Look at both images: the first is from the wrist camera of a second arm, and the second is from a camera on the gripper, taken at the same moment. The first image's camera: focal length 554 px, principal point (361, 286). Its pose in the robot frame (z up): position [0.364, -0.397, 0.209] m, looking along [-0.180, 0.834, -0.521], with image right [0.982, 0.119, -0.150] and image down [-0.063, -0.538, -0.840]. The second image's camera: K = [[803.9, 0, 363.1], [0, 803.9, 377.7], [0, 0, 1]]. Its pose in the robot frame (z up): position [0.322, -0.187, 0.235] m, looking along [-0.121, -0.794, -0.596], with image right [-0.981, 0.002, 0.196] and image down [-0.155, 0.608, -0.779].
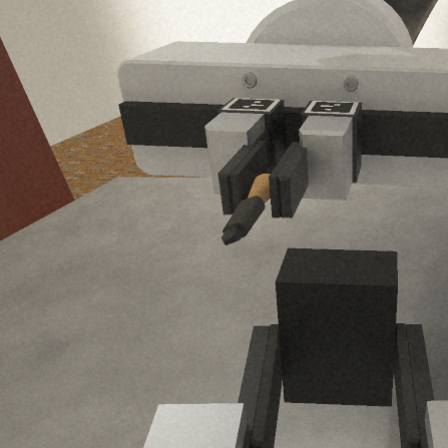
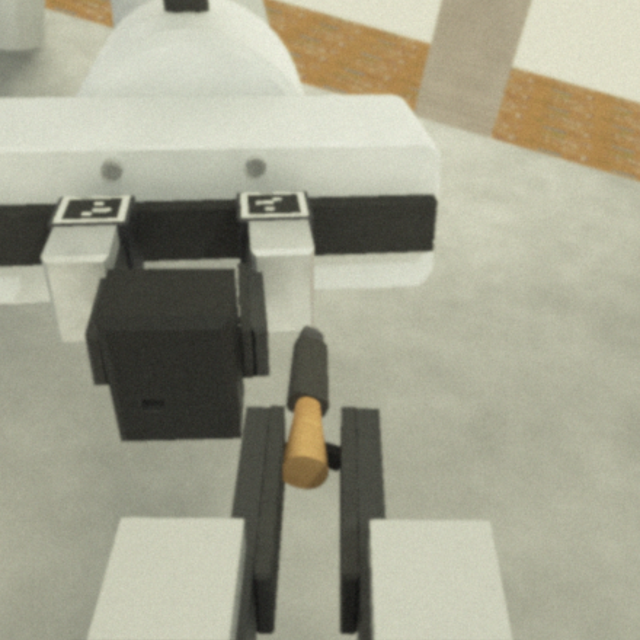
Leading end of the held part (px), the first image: (228, 242)
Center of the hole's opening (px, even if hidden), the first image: (359, 320)
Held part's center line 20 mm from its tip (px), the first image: (253, 204)
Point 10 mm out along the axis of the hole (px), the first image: (361, 297)
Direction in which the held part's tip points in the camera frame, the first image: [-0.10, 0.52, -0.85]
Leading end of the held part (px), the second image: (311, 329)
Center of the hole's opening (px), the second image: (153, 405)
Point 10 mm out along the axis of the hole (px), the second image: (146, 445)
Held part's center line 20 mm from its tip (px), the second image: (307, 408)
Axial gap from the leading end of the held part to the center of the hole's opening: 1.7 mm
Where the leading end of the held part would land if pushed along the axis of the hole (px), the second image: (311, 323)
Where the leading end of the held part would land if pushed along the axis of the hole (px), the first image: (226, 245)
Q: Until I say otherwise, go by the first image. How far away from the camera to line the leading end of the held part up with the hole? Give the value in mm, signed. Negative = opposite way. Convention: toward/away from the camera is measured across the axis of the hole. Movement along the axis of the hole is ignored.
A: 8.8
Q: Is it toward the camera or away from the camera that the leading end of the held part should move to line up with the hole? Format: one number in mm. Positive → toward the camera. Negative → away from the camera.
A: -8.8
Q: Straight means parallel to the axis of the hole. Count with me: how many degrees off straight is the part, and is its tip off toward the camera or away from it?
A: 3 degrees, away from the camera.
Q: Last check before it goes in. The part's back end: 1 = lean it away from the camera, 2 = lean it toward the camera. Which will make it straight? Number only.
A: 1
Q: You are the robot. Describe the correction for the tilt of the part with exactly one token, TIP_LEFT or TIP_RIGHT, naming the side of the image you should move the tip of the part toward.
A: TIP_RIGHT
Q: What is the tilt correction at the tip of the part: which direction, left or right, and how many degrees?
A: Right, 2°
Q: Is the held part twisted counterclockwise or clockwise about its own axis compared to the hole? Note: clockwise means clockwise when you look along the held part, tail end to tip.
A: Clockwise
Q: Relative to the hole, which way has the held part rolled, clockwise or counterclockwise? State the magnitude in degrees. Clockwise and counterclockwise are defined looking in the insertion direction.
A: 23° clockwise
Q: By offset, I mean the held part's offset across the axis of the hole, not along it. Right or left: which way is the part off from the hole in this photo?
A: It's off to the left.
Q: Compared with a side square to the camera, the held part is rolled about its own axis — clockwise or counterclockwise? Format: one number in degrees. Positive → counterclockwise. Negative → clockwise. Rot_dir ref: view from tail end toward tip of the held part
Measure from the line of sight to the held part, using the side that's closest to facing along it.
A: 32
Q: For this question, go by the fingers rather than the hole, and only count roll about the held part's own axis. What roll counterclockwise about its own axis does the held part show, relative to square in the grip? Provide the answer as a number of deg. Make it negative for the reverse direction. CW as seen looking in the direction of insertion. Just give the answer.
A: -23
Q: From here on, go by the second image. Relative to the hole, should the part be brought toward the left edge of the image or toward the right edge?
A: It should be brought toward the left edge.
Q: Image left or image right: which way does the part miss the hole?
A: Image right
